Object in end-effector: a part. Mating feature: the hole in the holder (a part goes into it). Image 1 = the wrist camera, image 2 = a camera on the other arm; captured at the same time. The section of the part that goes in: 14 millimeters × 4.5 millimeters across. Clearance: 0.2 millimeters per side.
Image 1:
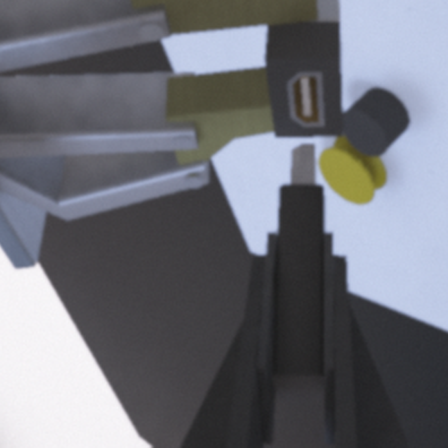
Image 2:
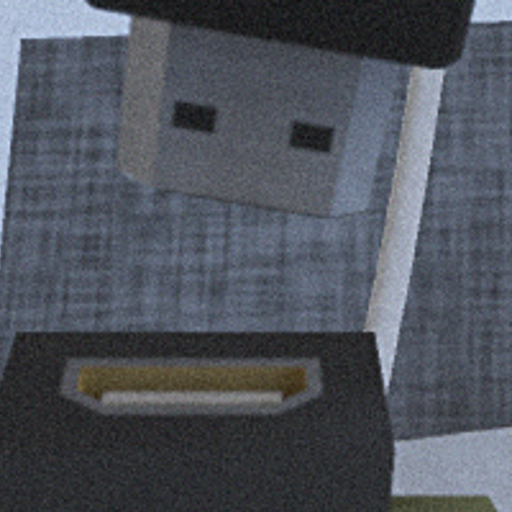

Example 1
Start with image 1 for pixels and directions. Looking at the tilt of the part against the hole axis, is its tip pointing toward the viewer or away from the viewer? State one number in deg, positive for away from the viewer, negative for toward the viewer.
-9
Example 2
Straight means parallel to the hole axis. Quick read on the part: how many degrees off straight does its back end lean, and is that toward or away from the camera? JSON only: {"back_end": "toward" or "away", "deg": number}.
{"back_end": "away", "deg": 9}
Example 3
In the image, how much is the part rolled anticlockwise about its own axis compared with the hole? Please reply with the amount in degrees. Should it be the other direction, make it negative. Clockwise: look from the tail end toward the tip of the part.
-2
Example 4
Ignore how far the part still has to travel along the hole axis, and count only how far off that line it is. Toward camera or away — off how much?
3.2 mm away from the camera.
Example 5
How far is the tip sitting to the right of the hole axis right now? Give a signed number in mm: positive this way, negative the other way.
-0.1
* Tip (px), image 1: (304, 160)
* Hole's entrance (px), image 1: (306, 100)
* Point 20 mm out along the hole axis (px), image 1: (303, 184)
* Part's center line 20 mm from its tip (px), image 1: (302, 264)
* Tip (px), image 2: (241, 190)
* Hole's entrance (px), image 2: (191, 386)
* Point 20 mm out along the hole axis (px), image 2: (180, 46)
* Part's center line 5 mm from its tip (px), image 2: (256, 99)
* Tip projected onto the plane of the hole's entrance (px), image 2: (242, 388)
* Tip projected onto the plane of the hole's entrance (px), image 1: (305, 110)
